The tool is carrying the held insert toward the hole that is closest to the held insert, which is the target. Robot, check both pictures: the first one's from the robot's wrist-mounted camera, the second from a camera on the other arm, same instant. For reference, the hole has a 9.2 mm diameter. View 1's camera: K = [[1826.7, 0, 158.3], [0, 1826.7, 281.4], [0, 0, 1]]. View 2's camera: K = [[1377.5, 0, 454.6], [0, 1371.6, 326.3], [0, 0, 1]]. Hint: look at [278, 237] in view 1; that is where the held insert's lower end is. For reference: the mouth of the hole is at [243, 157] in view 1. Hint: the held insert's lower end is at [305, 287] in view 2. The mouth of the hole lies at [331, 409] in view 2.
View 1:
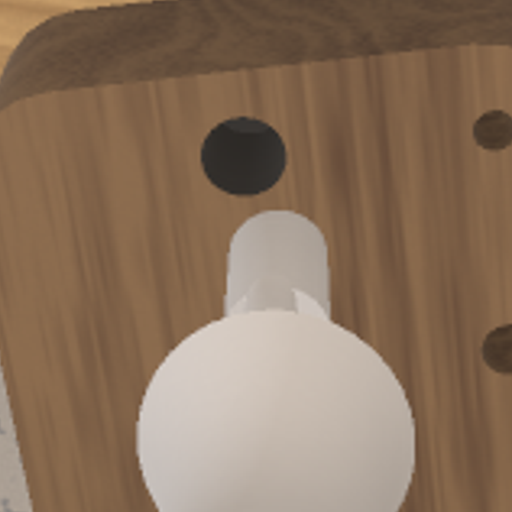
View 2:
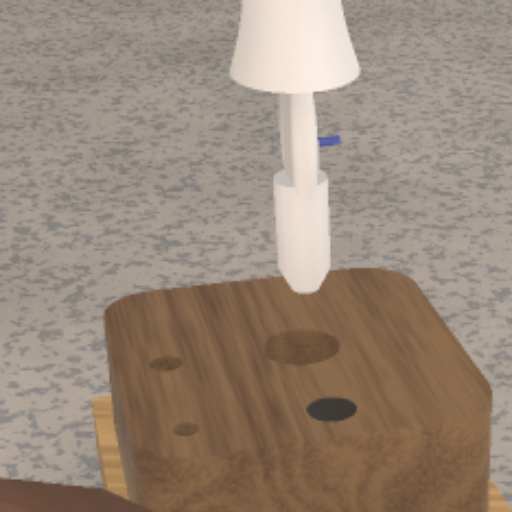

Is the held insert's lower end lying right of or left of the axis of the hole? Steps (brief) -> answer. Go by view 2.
Tip at [305, 287], hole at [331, 409]
Gap along the axis ≈ 26.5 mm
Pushed straight in, it lands at [310, 420]
Its miss has a component of 22.0 px left
Scale that way ≈ 5.53 px/mm
Offset = 22.0 / 5.53 = 4.0 mm
Final answer: Left
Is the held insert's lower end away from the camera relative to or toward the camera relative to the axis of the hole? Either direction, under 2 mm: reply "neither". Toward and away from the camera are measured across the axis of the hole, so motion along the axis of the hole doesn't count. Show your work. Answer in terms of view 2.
View 2: tip at [305, 287], hole at [331, 409]
View 1: tip at [278, 237], hole at [243, 157]
Let g be the gap along the axis, d the offset away from view 2's camera, and s the offset to the right in view 2
s ≈ -4.0 mm
In view 2 it looks 21.2 mm out along the axis: 0.87 g + 0.49 d = 21.2
In view 1 it looks 7.1 mm out along the axis: 0.4 g + 0.91 d + 0.01 s = 7.1
Solving: g = 26.5 mm, d = -3.8 mm
Final answer: Toward
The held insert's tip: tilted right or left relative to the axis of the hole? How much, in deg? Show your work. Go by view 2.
Tip at [305, 287]
30 mm back along its center line: [297, 122]
If it were straight, that would be at [300, 119]
The difference has a component of 2.5 px left
At about 6.21 px/mm, that's 2.5 / 6.21 = 0.4 mm
Its rear end leans asin(0.4 / 30) = 1° that way, so its tip points right
Final answer: Right, 1°
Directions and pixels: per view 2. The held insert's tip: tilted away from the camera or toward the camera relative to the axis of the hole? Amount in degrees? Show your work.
If it were straight, the held insert would be seen about 66° from end-on
It's seen about 63° from end-on
Its rear end leans 66 - 63 = 3° toward the camera, so its tip points away from the camera
Final answer: Away, 3°
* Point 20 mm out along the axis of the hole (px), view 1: [235, 239]
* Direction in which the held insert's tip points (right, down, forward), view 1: [0.06, -0.42, 0.90]
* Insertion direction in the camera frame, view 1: [0.08, -0.46, 0.88]
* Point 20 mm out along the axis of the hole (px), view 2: [329, 310]
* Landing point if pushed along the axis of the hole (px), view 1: [284, 127]
